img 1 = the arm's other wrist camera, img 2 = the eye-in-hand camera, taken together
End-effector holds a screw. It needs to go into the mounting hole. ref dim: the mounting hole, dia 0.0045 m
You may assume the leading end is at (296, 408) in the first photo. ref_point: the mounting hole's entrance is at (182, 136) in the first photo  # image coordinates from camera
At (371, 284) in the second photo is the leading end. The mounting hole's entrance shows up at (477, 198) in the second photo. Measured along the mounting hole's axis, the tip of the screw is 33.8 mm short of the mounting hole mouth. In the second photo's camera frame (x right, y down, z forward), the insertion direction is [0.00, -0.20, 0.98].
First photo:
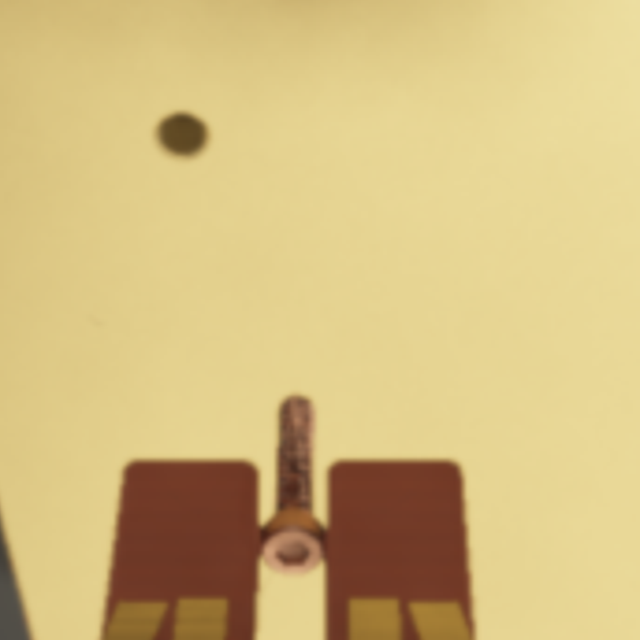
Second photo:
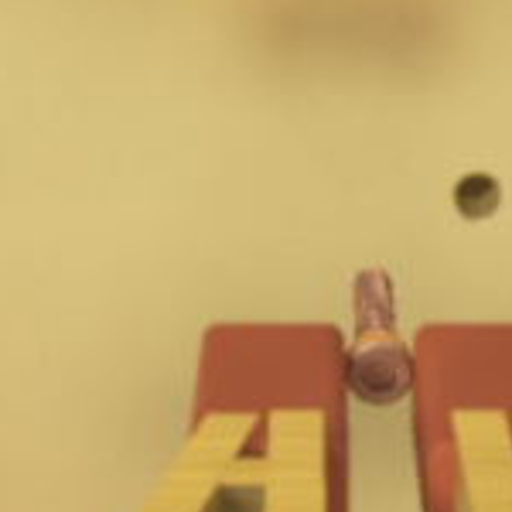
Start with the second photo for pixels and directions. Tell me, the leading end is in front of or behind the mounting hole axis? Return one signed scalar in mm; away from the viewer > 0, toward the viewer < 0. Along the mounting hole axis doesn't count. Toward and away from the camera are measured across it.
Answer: -6.5
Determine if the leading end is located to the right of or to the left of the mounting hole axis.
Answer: Left
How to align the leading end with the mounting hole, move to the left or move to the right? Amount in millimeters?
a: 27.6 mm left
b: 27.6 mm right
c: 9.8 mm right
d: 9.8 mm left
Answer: c
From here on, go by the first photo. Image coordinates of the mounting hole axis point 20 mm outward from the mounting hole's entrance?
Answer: (167, 259)
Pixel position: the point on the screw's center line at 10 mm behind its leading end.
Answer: (294, 492)
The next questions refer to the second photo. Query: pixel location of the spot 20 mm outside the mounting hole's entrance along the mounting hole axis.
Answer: (497, 276)
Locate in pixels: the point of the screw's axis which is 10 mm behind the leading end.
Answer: (376, 336)
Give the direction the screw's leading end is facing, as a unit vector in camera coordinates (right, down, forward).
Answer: [0.00, -0.19, 0.98]
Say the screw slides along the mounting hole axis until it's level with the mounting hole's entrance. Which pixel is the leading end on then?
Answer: (360, 149)
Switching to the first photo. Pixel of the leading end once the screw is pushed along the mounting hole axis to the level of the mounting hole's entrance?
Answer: (302, 180)
